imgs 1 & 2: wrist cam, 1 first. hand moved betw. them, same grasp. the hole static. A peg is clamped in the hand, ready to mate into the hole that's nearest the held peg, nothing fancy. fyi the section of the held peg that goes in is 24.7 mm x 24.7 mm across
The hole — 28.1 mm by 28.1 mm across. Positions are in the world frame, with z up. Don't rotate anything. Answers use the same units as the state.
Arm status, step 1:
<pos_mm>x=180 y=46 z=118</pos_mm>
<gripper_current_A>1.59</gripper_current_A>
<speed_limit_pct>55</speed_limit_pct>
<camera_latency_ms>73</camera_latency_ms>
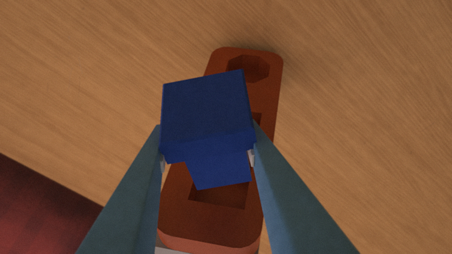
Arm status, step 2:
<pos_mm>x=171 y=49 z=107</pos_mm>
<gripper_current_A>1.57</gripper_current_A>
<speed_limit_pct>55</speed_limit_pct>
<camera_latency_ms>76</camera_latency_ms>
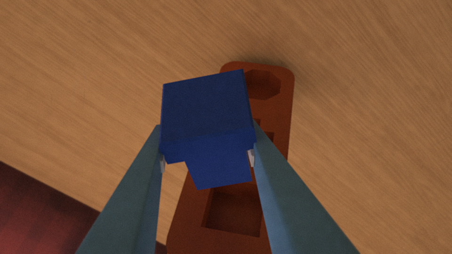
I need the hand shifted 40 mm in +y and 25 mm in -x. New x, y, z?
x=146 y=89 z=107
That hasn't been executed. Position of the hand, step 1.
x=180 y=46 z=118
